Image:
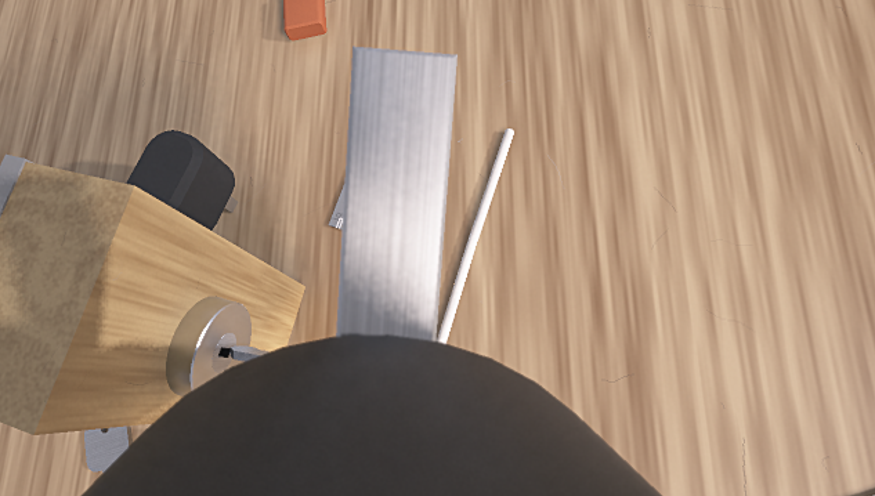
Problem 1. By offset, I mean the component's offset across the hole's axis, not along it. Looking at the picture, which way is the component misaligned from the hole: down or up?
Up
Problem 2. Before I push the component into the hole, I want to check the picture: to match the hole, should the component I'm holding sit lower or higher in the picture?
lower
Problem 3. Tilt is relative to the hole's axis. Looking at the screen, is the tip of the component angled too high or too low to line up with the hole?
Too low
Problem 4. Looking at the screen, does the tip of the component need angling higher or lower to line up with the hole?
Higher
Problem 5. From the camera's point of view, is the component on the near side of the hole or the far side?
The far side.
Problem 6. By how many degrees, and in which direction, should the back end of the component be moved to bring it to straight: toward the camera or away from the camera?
9°, away from the camera
